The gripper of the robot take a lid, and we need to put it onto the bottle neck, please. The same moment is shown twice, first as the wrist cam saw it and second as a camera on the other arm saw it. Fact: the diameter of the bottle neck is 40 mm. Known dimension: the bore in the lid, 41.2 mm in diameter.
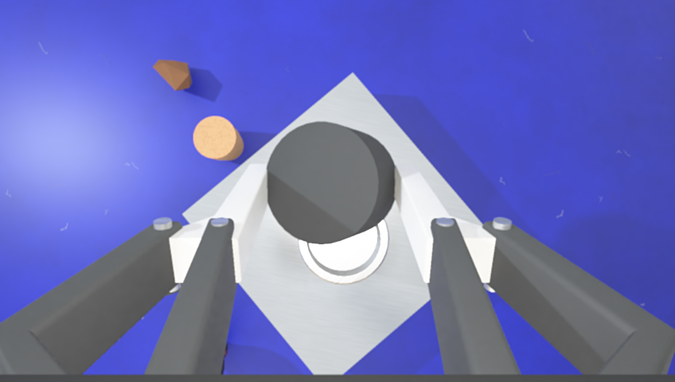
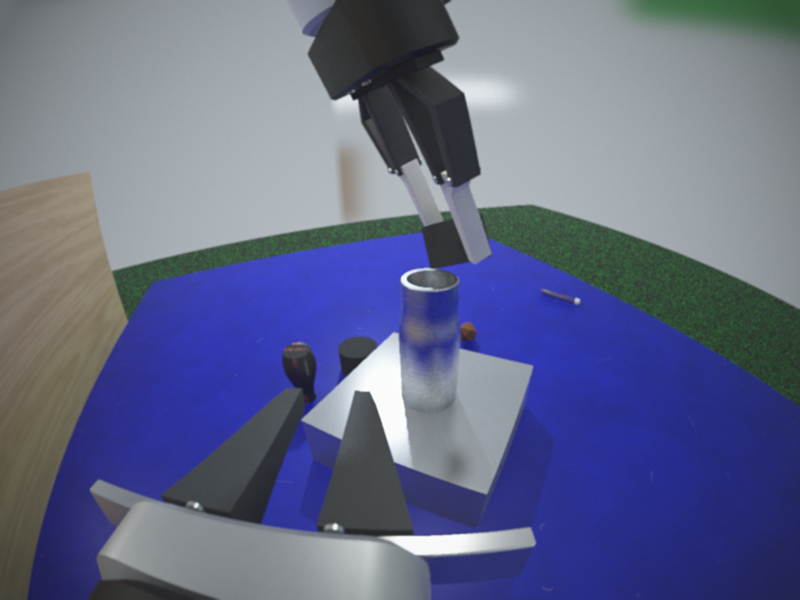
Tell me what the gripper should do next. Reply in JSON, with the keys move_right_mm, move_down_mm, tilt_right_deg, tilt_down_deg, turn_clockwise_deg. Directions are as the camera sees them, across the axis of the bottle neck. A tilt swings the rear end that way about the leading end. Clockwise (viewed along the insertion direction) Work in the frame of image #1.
{"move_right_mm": -0.9, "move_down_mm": 23.9, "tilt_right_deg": 22, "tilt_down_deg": -4, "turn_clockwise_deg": 0}
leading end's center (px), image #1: (346, 182)
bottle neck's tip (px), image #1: (343, 238)
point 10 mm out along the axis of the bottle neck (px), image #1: (344, 240)
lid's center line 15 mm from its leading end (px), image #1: (332, 182)
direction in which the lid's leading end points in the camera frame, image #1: [0.37, -0.01, 0.93]
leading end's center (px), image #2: (461, 262)
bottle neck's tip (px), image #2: (429, 278)
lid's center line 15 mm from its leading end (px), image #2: (456, 241)
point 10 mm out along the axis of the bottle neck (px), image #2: (429, 264)
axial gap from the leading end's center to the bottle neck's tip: 8.3 mm
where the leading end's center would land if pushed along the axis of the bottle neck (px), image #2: (460, 273)
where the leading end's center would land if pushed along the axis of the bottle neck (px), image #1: (345, 183)
